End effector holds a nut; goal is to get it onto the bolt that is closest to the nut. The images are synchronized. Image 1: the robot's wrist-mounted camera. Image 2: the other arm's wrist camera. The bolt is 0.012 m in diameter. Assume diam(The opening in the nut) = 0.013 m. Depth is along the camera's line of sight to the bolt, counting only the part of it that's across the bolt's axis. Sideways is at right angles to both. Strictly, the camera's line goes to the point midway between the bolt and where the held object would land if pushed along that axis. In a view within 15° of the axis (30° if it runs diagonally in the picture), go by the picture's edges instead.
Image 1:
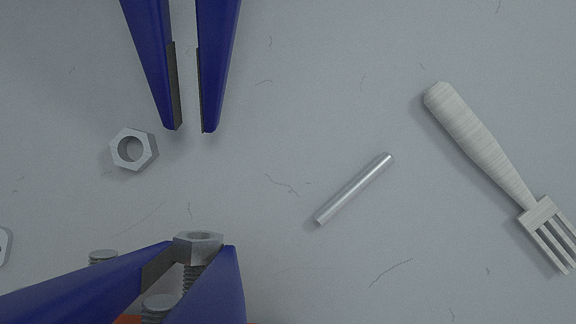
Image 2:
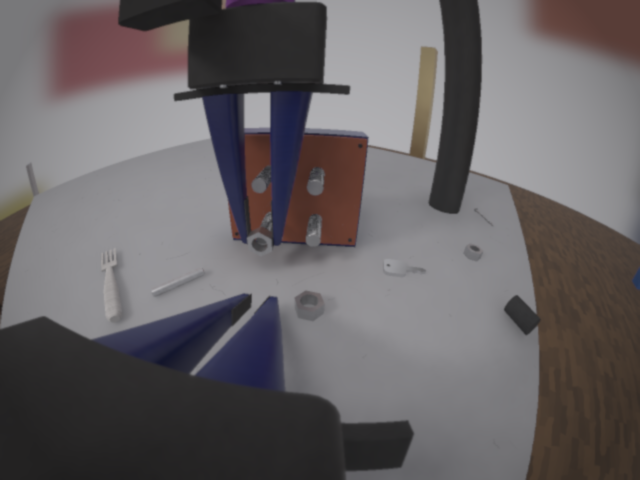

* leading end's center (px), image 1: (197, 258)
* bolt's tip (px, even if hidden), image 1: (198, 259)
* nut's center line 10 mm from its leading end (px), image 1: (199, 236)
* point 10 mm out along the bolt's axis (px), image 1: (199, 236)
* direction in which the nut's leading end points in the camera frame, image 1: [-0.07, 1.00, 0.03]
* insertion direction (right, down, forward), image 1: [-0.07, 1.00, 0.03]
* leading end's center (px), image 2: (262, 238)
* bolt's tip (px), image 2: (262, 237)
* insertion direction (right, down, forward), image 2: [0.03, -0.51, 0.86]
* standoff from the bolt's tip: 0.2 mm
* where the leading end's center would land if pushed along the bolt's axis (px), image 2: (262, 238)
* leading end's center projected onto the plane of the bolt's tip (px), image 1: (197, 259)
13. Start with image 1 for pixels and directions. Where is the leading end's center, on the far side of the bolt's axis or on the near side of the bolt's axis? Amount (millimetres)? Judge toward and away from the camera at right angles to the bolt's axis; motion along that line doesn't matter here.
0.1 mm to the far side
